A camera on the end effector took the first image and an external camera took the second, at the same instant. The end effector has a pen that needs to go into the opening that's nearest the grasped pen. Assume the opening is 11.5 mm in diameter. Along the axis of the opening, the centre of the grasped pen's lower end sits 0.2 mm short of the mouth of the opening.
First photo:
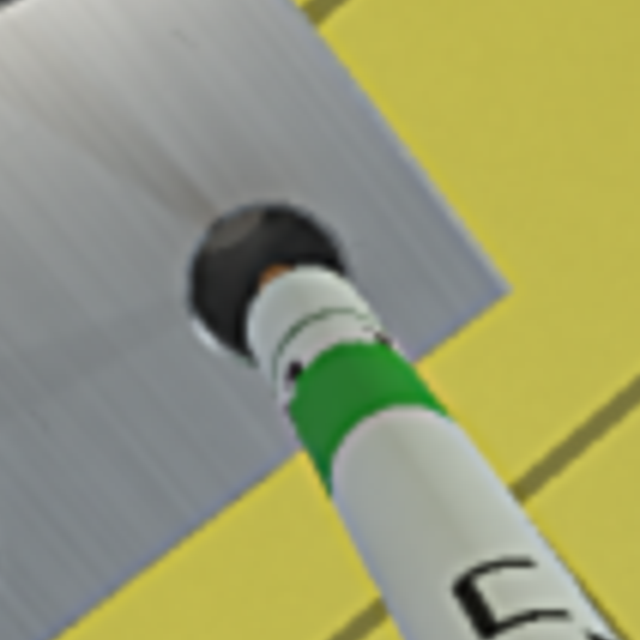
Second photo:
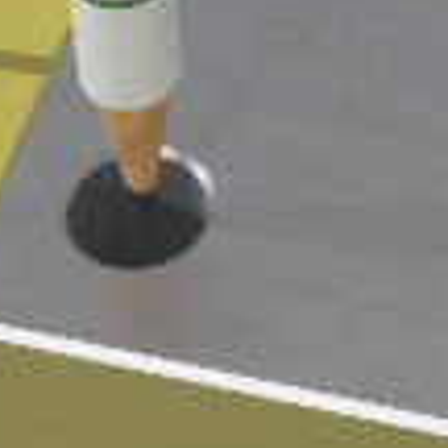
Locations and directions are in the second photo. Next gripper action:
It's lined up and straight, so slide it straight in.
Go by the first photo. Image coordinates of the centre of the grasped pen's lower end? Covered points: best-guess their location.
(269, 269)
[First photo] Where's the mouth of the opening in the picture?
(268, 285)
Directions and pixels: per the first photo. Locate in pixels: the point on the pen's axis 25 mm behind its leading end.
(326, 357)
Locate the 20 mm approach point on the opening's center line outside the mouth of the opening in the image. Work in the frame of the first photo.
(312, 355)
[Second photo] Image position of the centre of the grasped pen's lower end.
(145, 215)
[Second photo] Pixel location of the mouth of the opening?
(137, 206)
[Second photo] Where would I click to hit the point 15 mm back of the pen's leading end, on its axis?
(132, 90)
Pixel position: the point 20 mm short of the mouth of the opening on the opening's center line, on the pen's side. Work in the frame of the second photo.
(120, 38)
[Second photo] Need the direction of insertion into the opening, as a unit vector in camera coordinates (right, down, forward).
[0.02, 0.79, 0.61]
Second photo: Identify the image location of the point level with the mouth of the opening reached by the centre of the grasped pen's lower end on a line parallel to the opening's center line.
(145, 216)
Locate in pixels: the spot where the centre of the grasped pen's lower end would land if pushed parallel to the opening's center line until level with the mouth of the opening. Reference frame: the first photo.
(269, 269)
